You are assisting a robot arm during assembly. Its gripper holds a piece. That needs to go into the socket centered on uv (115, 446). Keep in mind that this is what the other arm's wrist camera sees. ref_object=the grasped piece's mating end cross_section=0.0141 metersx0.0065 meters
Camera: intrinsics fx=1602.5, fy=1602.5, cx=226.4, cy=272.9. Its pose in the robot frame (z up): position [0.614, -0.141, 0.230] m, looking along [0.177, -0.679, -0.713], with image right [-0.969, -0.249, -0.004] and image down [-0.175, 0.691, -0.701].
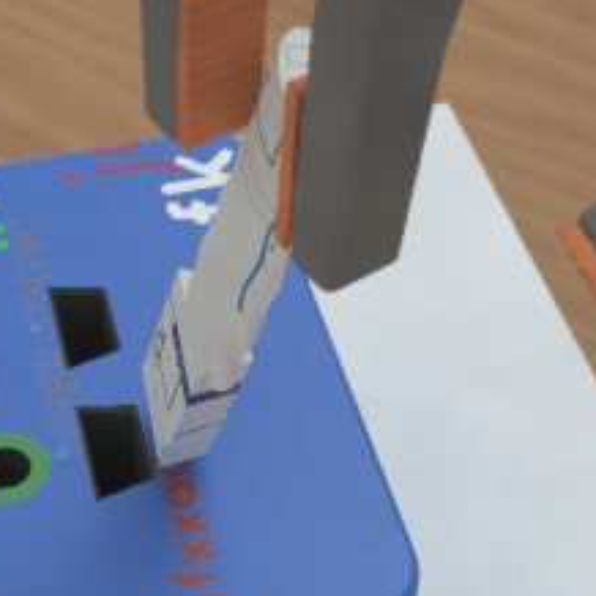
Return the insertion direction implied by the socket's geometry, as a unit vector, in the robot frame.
[0.00, 0.00, -1.00]

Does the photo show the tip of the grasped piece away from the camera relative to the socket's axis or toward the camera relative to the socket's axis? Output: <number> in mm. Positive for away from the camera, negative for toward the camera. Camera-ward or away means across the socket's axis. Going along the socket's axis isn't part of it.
1

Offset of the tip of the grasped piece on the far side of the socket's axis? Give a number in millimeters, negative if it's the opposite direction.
1

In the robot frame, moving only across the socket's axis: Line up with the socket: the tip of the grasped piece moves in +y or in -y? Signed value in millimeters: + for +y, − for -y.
4

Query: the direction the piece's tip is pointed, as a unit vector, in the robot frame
[0.27, -0.13, -0.96]

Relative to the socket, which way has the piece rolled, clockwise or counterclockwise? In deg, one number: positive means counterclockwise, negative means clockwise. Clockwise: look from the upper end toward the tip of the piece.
-1.8

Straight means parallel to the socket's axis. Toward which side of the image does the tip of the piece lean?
Left

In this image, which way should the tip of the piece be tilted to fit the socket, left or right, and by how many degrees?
Right, 12.0 degrees

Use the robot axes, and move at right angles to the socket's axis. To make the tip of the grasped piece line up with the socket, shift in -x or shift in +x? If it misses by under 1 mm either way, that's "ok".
+x

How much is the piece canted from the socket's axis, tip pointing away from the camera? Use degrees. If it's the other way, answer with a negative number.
12.5

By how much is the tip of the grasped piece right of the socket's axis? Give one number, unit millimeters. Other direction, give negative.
8

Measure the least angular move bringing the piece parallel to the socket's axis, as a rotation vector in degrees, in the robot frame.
[8, 15, 0]

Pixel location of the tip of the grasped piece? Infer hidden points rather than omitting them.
(174, 417)

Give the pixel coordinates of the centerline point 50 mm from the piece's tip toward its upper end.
(270, 192)

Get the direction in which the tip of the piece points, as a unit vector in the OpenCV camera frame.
[-0.22, 0.53, 0.82]

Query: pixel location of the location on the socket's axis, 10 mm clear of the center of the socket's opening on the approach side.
(111, 396)

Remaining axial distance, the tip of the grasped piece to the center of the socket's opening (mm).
4 mm

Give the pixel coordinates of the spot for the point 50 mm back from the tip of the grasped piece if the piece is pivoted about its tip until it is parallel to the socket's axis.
(161, 114)

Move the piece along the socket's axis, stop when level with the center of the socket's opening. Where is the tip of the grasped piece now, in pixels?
(175, 436)
